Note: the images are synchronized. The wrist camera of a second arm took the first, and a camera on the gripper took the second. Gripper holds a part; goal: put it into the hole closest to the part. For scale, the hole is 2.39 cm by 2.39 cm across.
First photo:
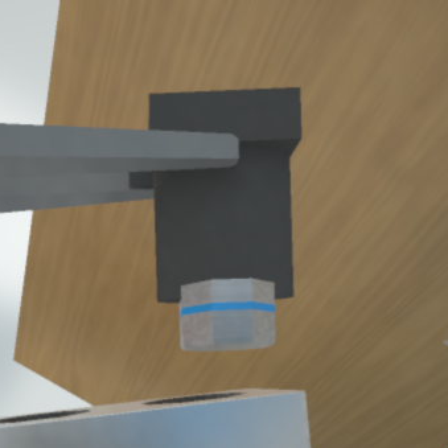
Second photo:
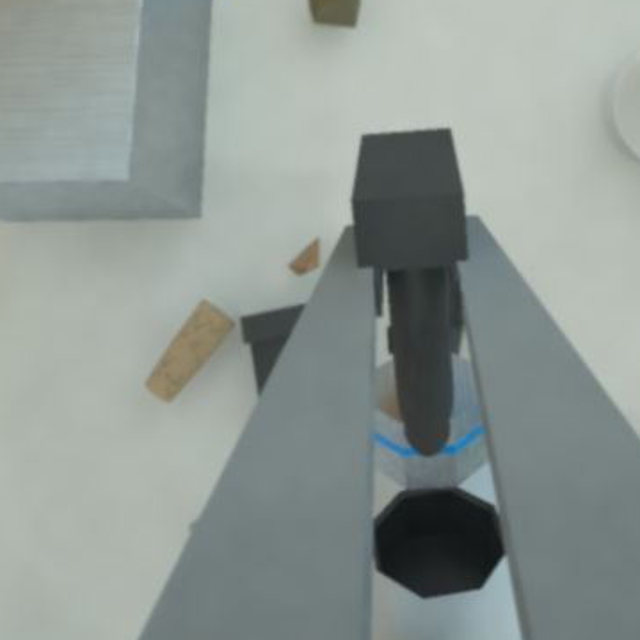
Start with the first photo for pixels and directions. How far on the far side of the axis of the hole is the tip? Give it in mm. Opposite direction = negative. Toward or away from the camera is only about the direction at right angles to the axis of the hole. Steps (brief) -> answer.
The first photo: tip at [226, 347], hole at [192, 398]
The second photo: tip at [430, 450], hole at [437, 536]
Let g be the gap along the axis, d the offset away from the first photo's camera, and s the offset to the right in the first photo
s ≈ 9.9 mm
In the first photo it looks 12.2 mm out along the axis: 1.0 g + 0.06 d = 12.2
In the second photo it looks -1.0 mm across the axis (right is positive): -1.0 d + 0.09 s = -1.0
Solving: g = 12.1 mm, d = 1.9 mm
Answer: 1.9
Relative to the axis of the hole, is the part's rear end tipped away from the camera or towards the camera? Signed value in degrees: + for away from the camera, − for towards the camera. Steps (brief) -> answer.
If it were straight, the part would be seen about 91° from end-on
It's seen about 94° from end-on
Its rear end leans 94 - 91 = 3° away from the camera, so its tip points towards the camera
Answer: 3
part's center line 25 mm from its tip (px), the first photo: [223, 250]
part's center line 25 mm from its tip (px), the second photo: [421, 341]
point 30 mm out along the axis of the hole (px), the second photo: [433, 412]
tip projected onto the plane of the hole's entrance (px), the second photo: [431, 496]
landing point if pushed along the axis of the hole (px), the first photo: [231, 394]
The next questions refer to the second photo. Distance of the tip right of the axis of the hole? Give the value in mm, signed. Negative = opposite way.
-0.9
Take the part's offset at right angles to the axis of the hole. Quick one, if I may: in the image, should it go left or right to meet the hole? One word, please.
right
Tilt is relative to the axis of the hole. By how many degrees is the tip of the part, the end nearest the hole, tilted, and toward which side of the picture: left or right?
2° to the right
